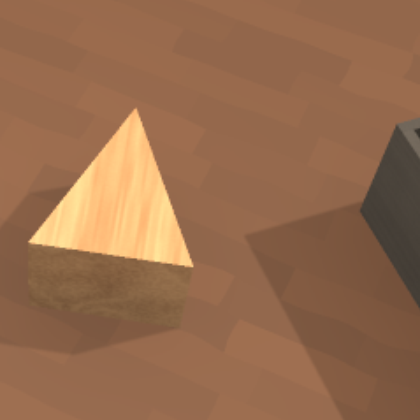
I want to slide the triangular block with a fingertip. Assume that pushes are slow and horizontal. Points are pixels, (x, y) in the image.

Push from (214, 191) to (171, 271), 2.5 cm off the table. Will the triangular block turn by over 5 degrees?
Yes
